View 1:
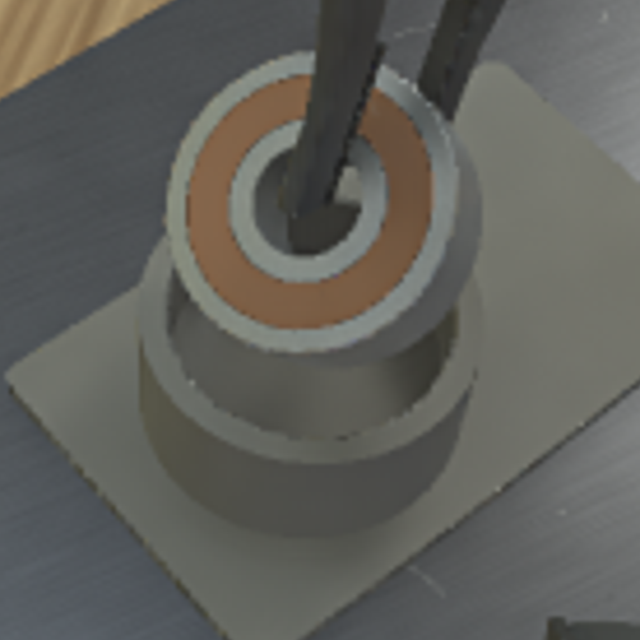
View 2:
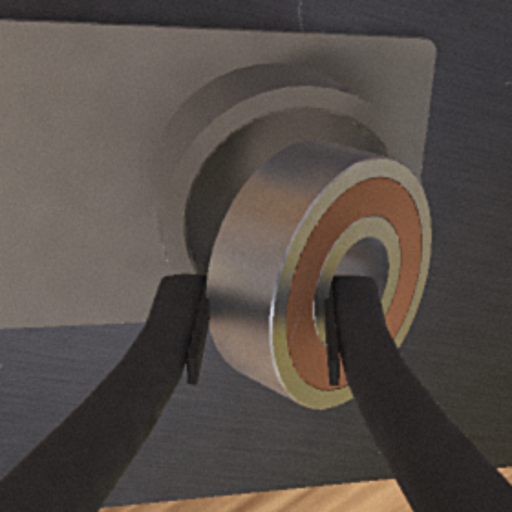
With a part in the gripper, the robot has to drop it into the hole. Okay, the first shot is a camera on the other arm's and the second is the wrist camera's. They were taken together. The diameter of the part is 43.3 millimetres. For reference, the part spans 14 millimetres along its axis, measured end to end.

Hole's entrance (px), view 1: (312, 310)
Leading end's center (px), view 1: (339, 221)
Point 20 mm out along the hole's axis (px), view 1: (321, 232)
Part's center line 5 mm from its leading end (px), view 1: (328, 214)
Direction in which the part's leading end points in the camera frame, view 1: [0.46, 0.15, 0.88]
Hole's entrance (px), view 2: (297, 218)
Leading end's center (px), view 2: (296, 259)
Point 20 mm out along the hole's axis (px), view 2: (328, 258)
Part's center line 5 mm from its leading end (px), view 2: (317, 267)
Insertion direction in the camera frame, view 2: [-0.24, -0.27, 0.93]
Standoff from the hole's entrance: 1.71 cm
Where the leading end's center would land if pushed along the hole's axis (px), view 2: (272, 225)
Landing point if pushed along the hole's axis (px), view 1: (330, 288)
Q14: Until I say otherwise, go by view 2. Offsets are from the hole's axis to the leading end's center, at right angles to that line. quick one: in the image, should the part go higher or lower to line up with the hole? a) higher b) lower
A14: a
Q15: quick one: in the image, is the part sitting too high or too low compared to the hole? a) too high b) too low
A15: b
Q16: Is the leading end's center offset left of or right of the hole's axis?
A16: Left
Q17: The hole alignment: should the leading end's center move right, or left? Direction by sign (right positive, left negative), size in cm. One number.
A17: 0.50
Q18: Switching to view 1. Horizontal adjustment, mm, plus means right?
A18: -2.4 mm
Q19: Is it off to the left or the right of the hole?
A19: right
